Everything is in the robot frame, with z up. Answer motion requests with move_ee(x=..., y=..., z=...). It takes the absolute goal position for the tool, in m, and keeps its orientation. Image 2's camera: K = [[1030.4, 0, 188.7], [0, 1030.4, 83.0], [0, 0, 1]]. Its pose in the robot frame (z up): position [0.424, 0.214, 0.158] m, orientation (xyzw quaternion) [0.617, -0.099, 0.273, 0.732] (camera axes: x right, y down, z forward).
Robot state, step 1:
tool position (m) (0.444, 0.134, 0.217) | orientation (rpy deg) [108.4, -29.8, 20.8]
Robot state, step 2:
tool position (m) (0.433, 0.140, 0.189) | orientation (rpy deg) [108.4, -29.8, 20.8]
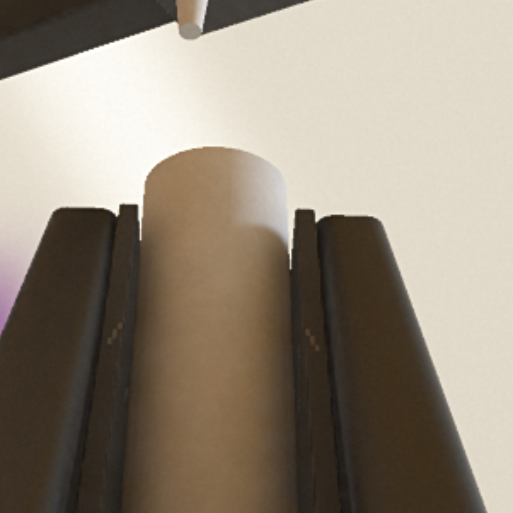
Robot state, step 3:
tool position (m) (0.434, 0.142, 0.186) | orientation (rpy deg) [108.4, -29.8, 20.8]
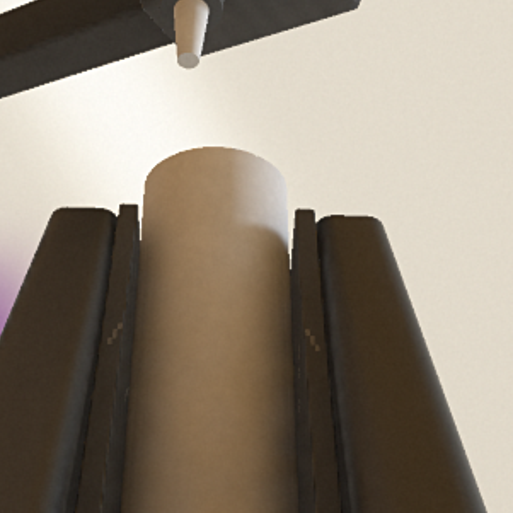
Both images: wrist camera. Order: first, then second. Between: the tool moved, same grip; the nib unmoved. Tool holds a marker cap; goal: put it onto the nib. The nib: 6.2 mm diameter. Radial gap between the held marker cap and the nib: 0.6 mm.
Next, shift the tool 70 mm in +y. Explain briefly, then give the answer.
Now at (0.434, 0.142, 0.186)
Move by (0.000, 0.070, 0.000)
x: 0.434 + 0.000 = 0.434
y: 0.142 + 0.070 = 0.212
z: 0.186 + 0.000 = 0.186
So: move_ee(x=0.434, y=0.212, z=0.186)

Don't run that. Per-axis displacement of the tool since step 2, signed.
(0.001, 0.002, -0.003)

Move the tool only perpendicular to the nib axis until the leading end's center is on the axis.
move_ee(x=0.433, y=0.143, z=0.182)
